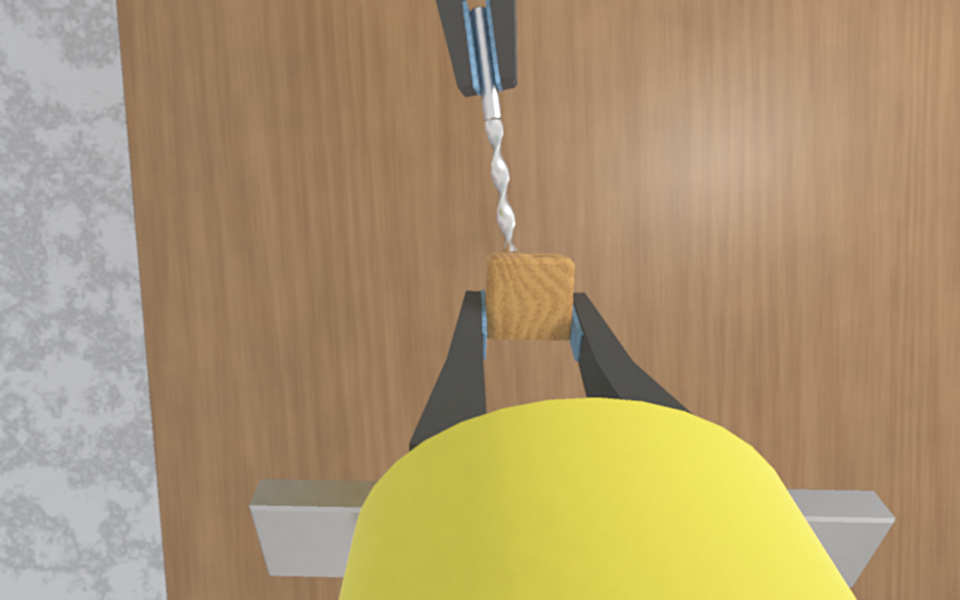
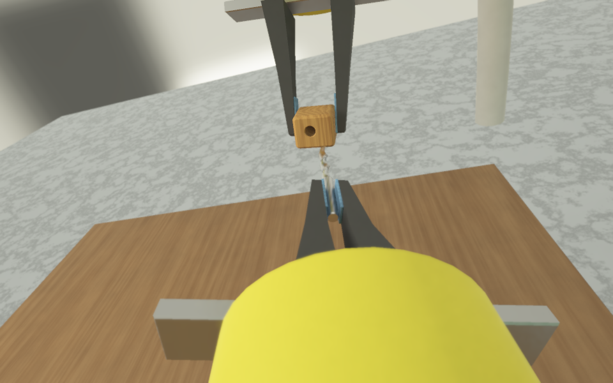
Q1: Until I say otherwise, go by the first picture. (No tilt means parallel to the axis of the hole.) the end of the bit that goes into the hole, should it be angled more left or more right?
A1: left
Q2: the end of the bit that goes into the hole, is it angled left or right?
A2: right
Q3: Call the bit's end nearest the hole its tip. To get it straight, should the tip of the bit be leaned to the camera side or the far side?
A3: Lean it 2° to the far side.
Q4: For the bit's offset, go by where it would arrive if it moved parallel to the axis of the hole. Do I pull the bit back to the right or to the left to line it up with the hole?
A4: right
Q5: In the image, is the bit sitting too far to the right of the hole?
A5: No
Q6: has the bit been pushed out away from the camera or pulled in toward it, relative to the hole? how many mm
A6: pushed out away from the camera, 10 mm
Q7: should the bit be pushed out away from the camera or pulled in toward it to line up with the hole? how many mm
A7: pulled in toward the camera, 10 mm
